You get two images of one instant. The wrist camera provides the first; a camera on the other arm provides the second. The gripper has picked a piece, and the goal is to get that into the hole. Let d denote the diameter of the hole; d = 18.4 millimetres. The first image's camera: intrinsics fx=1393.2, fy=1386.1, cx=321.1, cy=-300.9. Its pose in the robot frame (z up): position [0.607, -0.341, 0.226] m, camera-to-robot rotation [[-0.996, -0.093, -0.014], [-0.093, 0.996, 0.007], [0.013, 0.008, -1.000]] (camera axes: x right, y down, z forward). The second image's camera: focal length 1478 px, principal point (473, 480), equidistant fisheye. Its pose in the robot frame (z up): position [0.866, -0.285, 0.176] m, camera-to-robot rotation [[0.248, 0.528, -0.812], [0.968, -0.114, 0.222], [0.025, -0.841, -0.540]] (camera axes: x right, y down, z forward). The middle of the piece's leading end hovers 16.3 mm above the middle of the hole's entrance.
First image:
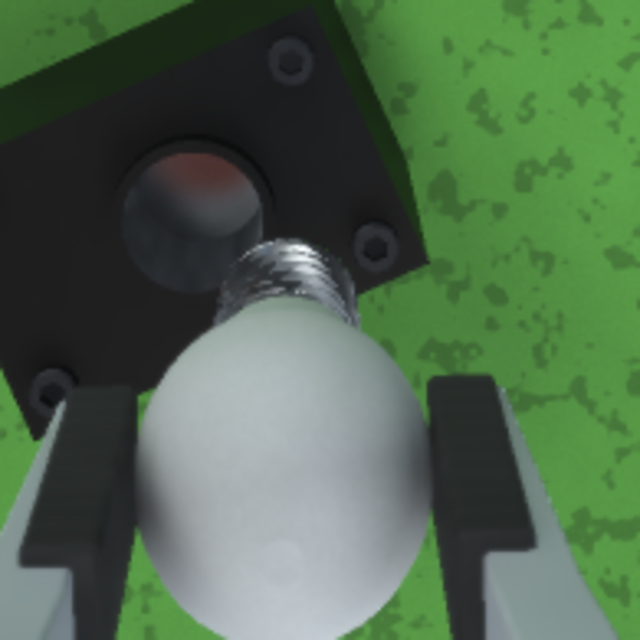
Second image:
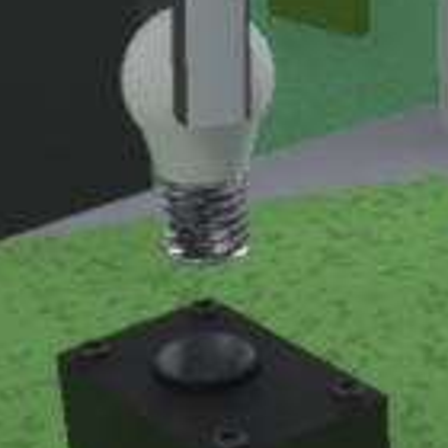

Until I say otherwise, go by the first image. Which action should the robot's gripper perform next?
Shift the piece 1.29 cm left and 0.22 cm towards the camera. Then guide it straight in.
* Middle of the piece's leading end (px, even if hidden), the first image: (287, 304)
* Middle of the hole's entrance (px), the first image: (192, 222)
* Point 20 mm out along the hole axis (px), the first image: (179, 288)
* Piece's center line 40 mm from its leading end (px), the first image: (283, 500)
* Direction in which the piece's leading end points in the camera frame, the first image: [-0.01, -0.01, 1.00]
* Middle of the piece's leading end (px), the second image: (207, 250)
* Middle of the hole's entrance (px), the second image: (206, 355)
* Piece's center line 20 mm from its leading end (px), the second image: (201, 153)
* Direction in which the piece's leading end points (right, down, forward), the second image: [-0.02, 0.84, 0.54]
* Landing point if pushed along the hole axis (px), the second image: (212, 324)
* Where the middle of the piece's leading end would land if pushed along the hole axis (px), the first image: (289, 249)
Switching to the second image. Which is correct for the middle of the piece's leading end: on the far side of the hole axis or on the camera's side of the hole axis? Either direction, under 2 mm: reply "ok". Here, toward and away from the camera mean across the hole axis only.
Far side
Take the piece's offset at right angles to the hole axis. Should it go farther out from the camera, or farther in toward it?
Farther in toward the camera, 13.0 mm.
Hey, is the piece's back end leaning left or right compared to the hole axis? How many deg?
0 deg
